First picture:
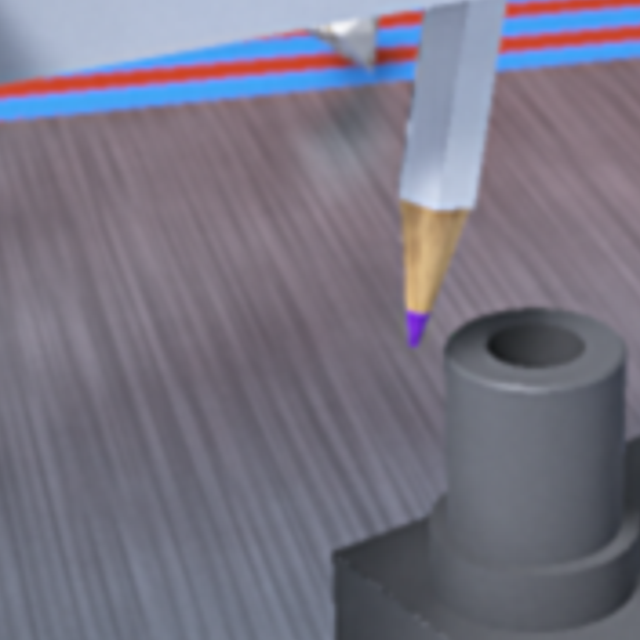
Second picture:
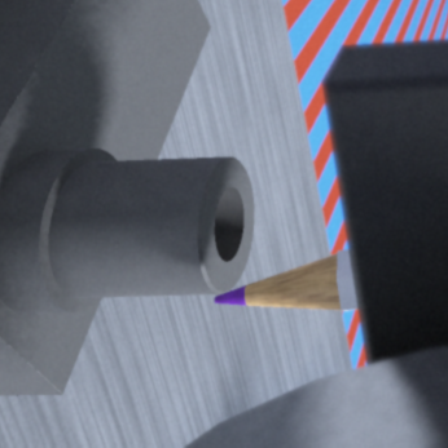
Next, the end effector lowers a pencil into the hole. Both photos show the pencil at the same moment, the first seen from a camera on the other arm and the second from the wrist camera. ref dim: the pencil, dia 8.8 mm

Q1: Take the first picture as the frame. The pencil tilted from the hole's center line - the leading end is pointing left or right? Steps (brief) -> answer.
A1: Leading end at [413, 345]
30 mm back along its center line: [454, 72]
If it were straight, that would be at [407, 74]
The difference has a component of 47.2 px right
At about 10.14 px/mm, that's 47.2 / 10.14 = 4.7 mm
Its tail end leans asin(4.7 / 30) = 9° that way, so its leading end points left
Answer: Left
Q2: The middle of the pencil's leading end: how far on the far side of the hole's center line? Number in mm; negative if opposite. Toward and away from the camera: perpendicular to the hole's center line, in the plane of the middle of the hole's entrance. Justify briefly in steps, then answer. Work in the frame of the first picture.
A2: The first picture: leading end at [413, 345], hole at [535, 345]
The second picture: leading end at [215, 299], hole at [230, 223]
Let g be the gap along the axis, d the offset away from the first picture's camera, and s the offset to the right in the first picture
s ≈ -12.9 mm
In the first picture it looks 0.0 mm out along the axis: 0.89 g + 0.45 d + 0.01 s = 0.0
In the second picture it looks 9.7 mm across the axis (down is positive): -0.93 d - 0.38 s = 9.7
Solving: g = 2.8 mm, d = -5.2 mm
Answer: -5.2
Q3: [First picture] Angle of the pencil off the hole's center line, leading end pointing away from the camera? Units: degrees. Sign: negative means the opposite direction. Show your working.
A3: If it were straight, the pencil would be seen about 63° from end-on
It's seen about 67° from end-on
Its tail end leans 67 - 63 = 4° away from the camera, so its leading end points towards the camera
Answer: -4
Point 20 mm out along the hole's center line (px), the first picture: [536, 173]
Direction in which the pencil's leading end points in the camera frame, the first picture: [-0.16, 0.89, 0.43]
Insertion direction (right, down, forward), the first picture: [-0.01, 0.87, 0.49]
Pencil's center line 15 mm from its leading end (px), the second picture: [328, 283]
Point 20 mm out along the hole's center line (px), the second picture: [362, 219]
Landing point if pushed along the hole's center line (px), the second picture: [194, 300]
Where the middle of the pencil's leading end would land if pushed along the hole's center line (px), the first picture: [414, 369]
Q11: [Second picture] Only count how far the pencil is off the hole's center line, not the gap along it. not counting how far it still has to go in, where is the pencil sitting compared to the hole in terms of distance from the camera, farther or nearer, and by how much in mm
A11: nearer, 9.6 mm
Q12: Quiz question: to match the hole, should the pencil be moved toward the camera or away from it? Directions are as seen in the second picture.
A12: Away from it
